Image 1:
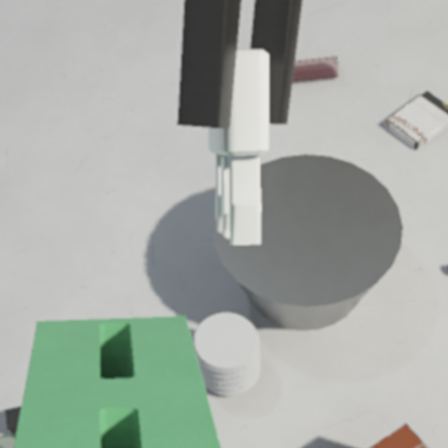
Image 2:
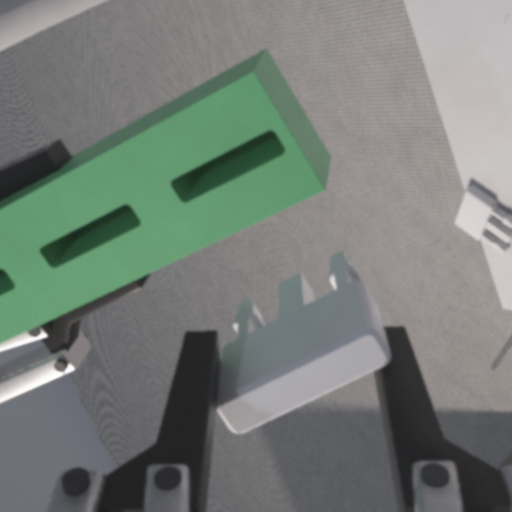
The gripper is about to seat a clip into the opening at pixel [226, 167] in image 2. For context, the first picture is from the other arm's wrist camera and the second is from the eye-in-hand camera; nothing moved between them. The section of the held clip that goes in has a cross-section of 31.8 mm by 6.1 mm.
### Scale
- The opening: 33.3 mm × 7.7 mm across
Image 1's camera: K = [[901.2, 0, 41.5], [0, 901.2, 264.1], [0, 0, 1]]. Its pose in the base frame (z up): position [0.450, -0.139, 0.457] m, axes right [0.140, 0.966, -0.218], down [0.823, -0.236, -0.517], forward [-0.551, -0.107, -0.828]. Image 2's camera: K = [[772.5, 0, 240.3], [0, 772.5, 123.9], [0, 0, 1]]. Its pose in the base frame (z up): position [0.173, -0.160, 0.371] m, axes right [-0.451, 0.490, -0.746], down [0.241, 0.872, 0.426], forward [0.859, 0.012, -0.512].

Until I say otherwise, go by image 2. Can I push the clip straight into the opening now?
No. Swing the clip's rear end 6° to the left and 6° away from the viewer, pivoting on its leading end. Move the clip 26 mm to the left and 14 mm toward the viewer. Then slide it straight in.
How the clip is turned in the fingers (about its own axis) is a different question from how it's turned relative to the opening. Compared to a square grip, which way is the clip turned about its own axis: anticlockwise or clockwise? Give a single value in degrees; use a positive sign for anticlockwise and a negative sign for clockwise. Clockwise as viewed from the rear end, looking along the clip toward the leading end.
27
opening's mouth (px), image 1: (115, 348)
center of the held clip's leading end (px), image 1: (236, 237)
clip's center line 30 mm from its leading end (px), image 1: (235, 103)
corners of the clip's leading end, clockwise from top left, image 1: (216, 230), (241, 230), (260, 244), (231, 245)
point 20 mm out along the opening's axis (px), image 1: (112, 265)
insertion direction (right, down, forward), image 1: [0.06, 0.96, 0.29]
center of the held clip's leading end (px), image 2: (295, 286)
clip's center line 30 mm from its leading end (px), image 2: (300, 356)
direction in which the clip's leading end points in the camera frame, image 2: [0.03, -0.28, 0.96]
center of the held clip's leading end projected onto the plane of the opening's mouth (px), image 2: (304, 241)
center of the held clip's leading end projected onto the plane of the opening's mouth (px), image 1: (236, 332)
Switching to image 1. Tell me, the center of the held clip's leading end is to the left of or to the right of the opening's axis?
right
